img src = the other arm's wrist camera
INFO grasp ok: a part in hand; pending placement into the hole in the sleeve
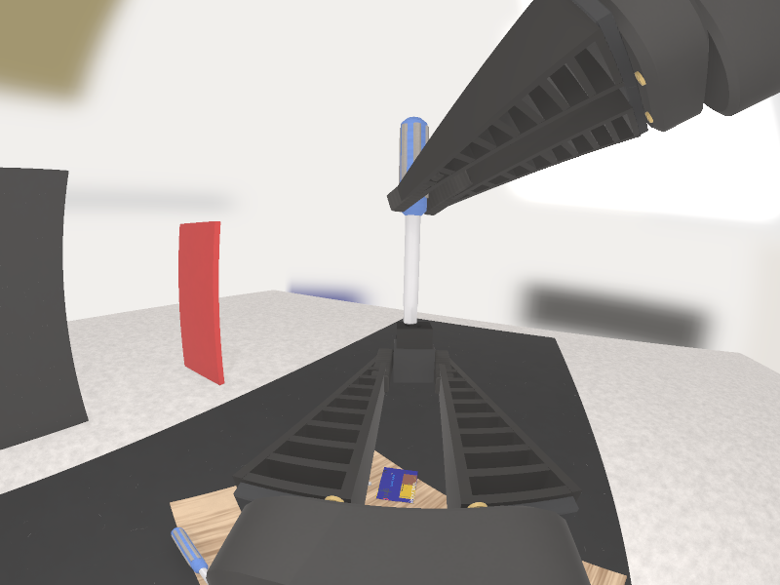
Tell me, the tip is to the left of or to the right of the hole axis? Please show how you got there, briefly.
Tip at [409, 322], hole at [414, 325]
Gap along the axis ≈ 1.1 mm
Pushed straight in, it lands at [409, 324]
Its miss has a component of 4.2 px left
Scale that way ≈ 1.74 px/mm
Offset = 4.2 / 1.74 = 2.4 mm
So: Left
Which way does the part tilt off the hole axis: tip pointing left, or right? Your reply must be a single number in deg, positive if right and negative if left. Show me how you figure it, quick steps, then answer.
Tip at [409, 322]
50 mm back along its center line: [412, 235]
If it were straight, that would be at [411, 235]
The difference has a component of 1.4 px right
At about 1.79 px/mm, that's 1.4 / 1.79 = 0.8 mm
Its rear end leans asin(0.8 / 50) = 1° that way, so its tip points left
So: -1
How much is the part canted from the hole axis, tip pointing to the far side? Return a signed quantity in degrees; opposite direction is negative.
+3
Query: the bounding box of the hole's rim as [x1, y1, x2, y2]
[406, 323, 421, 327]
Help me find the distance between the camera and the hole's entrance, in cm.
17.8 cm
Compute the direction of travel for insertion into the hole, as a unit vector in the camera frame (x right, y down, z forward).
[-0.01, 0.99, 0.13]
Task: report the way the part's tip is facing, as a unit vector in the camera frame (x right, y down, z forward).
[-0.02, 0.98, 0.17]
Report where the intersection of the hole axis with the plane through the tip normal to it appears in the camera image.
[414, 323]
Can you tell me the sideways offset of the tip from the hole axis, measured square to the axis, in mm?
3.1 mm
